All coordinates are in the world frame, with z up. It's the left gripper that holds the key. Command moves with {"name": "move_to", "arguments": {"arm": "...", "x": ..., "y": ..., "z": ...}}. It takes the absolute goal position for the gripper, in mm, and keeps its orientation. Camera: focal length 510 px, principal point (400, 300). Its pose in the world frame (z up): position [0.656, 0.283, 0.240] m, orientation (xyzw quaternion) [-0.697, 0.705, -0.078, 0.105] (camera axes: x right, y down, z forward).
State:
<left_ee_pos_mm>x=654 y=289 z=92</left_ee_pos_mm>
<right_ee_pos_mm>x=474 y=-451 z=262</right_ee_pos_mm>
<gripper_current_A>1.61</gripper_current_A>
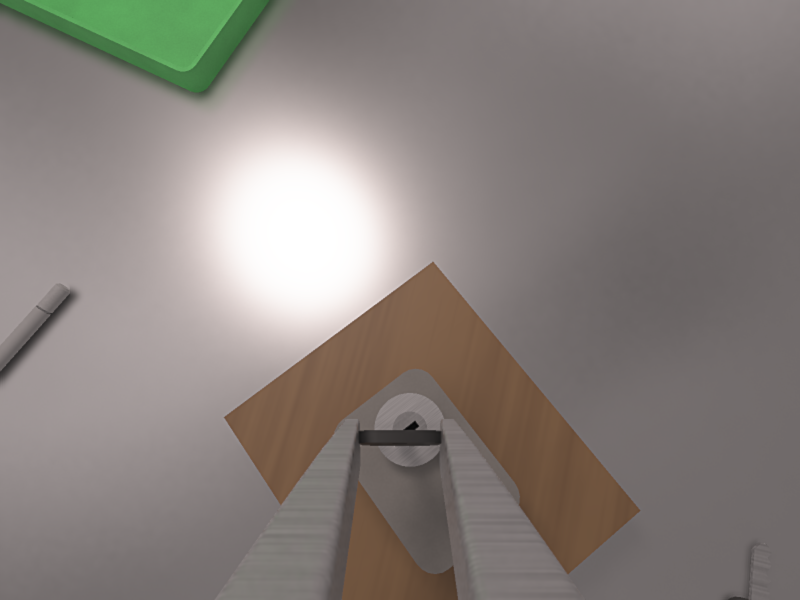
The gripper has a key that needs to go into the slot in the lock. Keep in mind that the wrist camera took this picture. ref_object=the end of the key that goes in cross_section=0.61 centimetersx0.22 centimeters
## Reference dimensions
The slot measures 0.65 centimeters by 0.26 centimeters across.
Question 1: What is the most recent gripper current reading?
1.61 A
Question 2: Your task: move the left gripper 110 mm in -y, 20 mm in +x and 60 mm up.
{"name": "move_to", "arguments": {"arm": "left", "x": 674, "y": 179, "z": 152}}
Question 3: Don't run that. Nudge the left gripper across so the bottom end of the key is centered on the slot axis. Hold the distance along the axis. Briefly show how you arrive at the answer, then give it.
Now at x=654 y=289 z=92
Move by x=5 y=-3 z=0
x: 654 + 5 = 659
y: 289 - 3 = 286
z: 92 + 0 = 92
=> {"name": "move_to", "arguments": {"arm": "left", "x": 659, "y": 286, "z": 92}}
